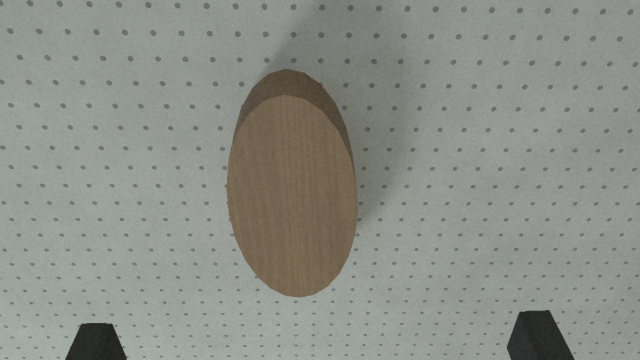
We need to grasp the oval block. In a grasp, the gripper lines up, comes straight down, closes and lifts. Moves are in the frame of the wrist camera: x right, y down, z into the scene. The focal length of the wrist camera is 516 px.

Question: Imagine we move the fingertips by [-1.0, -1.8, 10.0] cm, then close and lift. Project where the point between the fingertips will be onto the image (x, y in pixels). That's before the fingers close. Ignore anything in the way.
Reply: [297, 231]

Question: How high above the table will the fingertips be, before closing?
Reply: 3.2 cm

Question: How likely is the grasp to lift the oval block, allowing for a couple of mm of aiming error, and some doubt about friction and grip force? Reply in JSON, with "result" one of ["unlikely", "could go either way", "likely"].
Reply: {"result": "unlikely"}

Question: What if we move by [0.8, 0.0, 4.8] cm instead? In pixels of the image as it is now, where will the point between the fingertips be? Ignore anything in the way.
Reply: [339, 295]

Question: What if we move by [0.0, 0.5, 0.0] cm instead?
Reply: [317, 353]
